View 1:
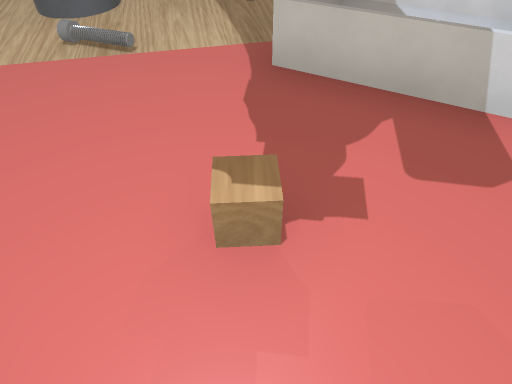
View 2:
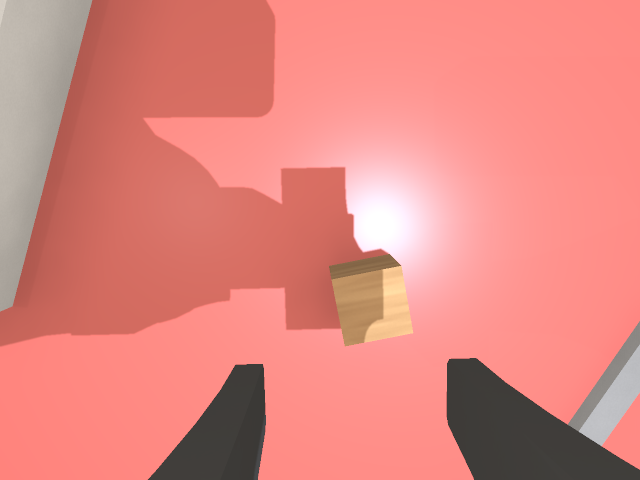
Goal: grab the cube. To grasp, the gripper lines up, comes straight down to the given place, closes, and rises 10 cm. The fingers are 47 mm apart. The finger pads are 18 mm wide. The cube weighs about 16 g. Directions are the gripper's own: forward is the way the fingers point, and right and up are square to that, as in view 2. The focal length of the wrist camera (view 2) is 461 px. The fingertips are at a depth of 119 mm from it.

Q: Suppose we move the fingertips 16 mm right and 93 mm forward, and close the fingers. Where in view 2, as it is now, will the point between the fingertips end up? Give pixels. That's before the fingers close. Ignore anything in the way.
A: (372, 297)

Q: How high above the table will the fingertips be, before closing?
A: 12 mm

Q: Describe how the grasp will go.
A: It's held firmly, and lifts cleanly.
